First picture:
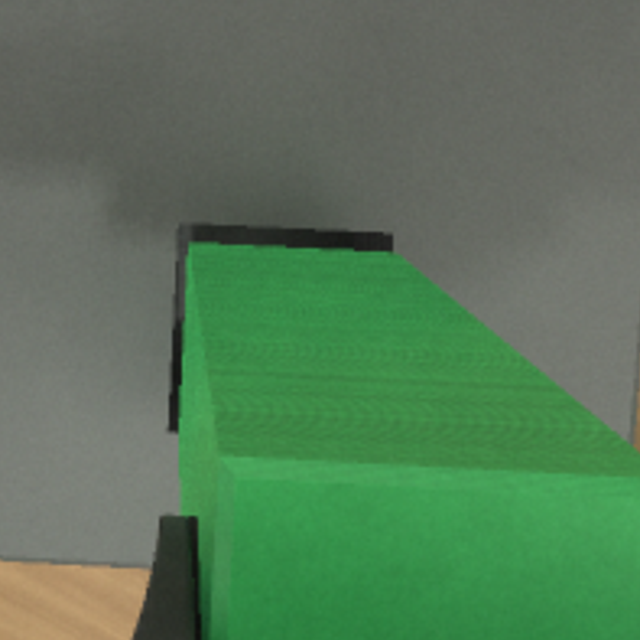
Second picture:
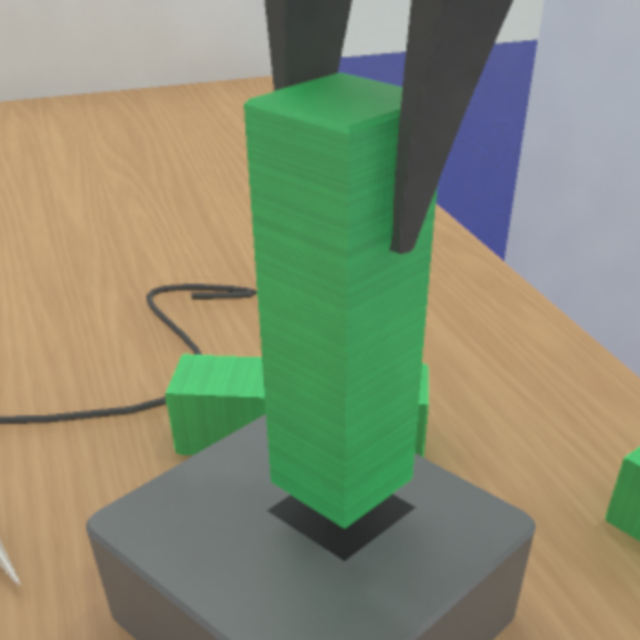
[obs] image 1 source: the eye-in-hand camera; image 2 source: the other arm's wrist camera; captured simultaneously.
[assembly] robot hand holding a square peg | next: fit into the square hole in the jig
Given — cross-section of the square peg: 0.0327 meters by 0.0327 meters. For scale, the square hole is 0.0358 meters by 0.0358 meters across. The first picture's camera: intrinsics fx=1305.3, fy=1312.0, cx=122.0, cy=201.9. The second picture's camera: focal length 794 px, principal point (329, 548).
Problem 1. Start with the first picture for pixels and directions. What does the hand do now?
It's lined up and straight, so guide it straight in.
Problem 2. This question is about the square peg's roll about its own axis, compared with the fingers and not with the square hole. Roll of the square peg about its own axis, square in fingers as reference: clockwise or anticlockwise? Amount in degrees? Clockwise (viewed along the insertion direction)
0.0°
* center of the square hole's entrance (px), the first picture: (279, 334)
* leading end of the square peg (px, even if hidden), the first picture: (285, 348)
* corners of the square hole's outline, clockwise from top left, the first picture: (178, 222), (393, 233), (379, 443), (167, 432)
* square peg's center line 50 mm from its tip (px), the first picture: (324, 439)
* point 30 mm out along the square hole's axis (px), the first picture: (298, 377)
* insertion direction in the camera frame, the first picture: [0.03, -0.11, 0.99]
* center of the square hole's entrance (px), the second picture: (341, 508)
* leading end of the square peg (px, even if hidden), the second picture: (341, 483)
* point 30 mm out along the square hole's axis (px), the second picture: (341, 435)
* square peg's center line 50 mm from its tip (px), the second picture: (342, 346)
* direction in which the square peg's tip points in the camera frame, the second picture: [0.01, 0.72, 0.69]
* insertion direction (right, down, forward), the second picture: [0.01, 0.72, 0.69]
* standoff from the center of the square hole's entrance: 11 mm
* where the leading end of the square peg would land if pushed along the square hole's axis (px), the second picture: (341, 508)
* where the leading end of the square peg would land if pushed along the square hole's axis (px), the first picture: (279, 334)
